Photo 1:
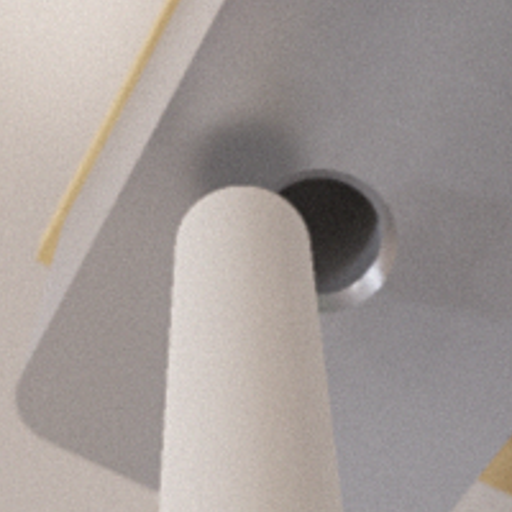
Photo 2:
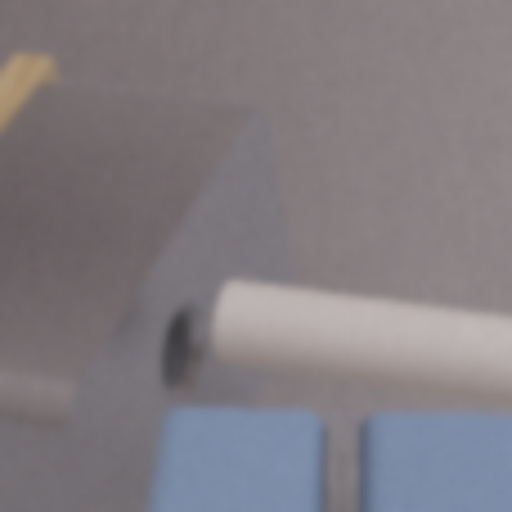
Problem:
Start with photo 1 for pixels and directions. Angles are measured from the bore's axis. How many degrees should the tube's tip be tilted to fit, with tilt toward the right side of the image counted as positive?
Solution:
2°
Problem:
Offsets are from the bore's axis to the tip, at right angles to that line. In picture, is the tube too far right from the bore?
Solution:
No
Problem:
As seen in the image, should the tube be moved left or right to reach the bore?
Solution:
Right
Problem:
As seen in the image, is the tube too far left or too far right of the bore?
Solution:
Too far left
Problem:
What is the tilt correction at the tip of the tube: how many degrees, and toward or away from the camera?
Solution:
2° toward the camera
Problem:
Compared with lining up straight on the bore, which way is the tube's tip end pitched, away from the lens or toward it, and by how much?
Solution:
Away from the lens, 2°
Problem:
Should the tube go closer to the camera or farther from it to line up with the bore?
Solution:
Farther
